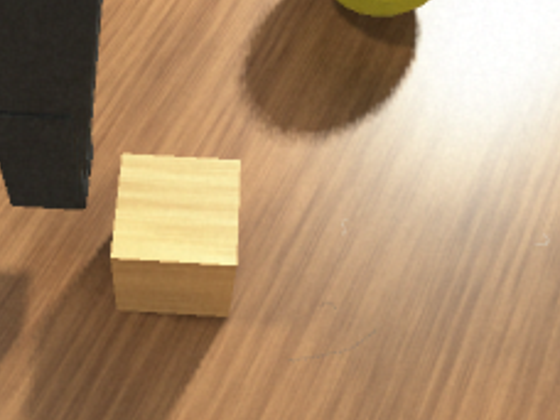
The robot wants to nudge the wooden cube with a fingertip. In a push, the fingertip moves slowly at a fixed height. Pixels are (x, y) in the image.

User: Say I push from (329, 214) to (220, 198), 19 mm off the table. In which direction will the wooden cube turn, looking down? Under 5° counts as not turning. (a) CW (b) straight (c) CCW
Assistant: c

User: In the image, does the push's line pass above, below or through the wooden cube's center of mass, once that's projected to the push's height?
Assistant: Above it

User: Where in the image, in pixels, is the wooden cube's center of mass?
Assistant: (176, 237)

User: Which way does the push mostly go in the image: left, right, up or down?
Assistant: left
